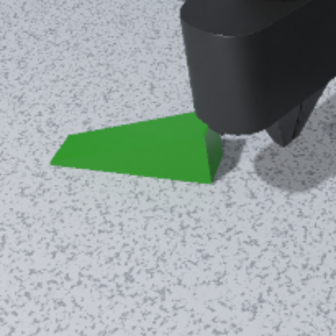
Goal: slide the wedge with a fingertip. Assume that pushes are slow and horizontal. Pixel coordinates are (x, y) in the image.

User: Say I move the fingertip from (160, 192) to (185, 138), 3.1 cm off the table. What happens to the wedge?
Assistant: It slides, and turns counterclockwise by about 15° (seen from above).
